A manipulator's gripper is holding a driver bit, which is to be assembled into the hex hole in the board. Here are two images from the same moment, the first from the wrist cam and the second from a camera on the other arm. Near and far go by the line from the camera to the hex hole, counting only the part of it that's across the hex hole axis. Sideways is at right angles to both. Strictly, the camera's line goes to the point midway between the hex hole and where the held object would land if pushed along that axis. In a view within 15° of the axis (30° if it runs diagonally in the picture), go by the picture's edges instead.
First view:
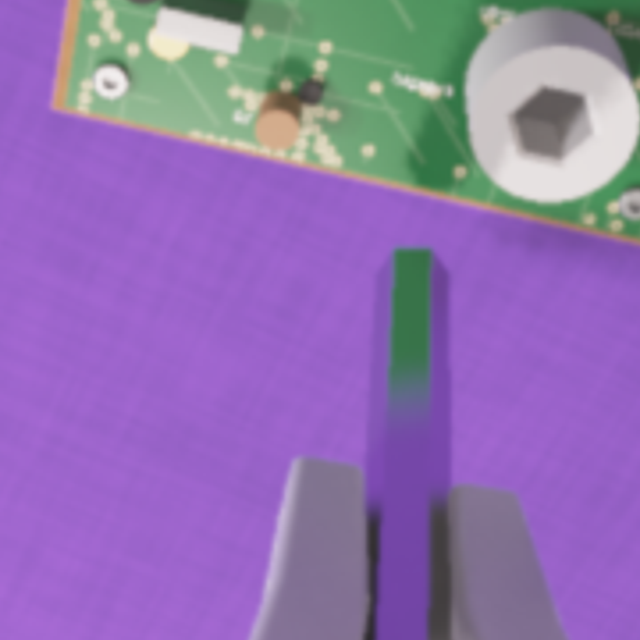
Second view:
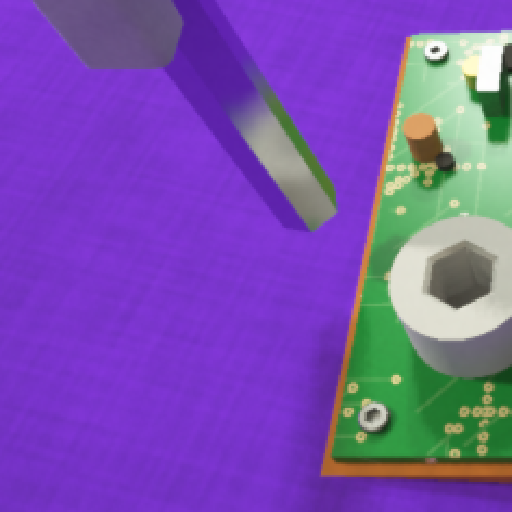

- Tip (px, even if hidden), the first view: [412, 271]
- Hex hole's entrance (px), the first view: [554, 126]
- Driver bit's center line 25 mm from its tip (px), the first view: [409, 393]
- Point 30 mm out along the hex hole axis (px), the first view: [578, 246]
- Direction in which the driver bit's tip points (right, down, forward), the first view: [0.06, -0.61, 0.79]
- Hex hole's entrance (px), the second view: [460, 275]
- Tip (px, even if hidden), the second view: [311, 209]
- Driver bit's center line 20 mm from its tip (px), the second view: [252, 124]
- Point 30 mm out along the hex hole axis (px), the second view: [411, 143]
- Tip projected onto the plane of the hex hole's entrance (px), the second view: [312, 211]
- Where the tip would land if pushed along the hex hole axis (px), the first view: [412, 269]

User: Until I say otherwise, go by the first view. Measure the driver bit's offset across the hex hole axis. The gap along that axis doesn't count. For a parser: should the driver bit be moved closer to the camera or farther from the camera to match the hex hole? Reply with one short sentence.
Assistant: It should be moved closer to the camera.

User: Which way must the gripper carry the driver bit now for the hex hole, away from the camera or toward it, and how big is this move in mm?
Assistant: Toward the camera, 17.8 mm.

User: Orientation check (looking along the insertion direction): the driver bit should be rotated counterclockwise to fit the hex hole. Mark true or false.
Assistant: False

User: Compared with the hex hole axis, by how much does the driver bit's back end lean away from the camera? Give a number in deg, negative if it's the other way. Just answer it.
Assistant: 4.3

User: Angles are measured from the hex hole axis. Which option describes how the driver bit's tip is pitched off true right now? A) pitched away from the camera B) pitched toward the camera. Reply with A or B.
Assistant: B

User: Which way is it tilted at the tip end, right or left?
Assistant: right

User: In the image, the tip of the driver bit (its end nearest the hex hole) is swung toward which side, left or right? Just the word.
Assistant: right
